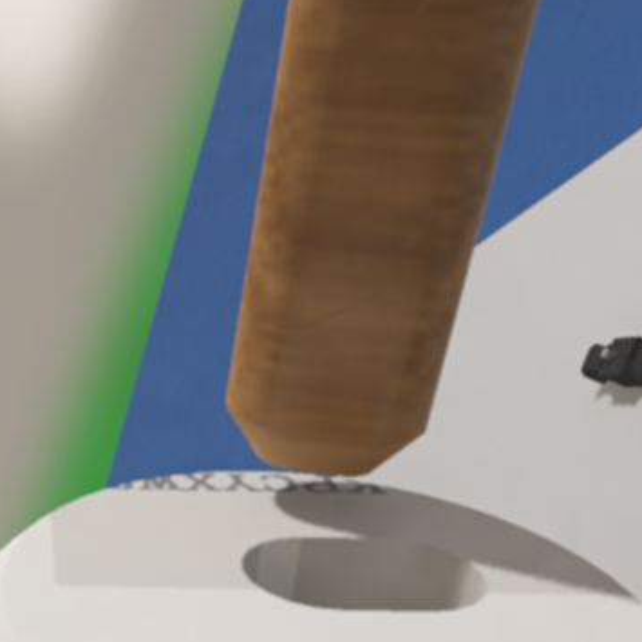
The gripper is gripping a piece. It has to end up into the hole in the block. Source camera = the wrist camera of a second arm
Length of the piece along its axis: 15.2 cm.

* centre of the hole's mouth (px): [361, 572]
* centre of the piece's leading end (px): [315, 459]
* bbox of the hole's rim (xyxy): [241, 536, 486, 612]
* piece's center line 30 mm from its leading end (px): [400, 52]
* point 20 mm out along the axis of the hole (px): [416, 290]
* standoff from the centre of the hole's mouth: 3 mm
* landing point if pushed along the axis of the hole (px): [309, 494]

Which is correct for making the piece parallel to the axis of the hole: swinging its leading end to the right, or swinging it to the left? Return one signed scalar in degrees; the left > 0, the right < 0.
-2.5

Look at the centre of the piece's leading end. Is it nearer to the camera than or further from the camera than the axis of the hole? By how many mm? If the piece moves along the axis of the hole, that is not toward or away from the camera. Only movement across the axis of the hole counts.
further, 13 mm

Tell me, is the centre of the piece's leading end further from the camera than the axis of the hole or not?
yes

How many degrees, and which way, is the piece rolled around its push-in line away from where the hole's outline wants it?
12.6° clockwise.

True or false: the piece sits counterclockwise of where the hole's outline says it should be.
False.

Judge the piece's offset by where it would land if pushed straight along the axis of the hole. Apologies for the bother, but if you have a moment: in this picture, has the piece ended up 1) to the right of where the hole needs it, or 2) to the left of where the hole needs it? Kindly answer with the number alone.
2

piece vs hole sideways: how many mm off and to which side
5 mm, left

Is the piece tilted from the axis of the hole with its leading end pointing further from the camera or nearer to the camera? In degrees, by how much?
further, 1.5°

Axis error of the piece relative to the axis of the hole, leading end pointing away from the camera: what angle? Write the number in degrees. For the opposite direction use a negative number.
1.5
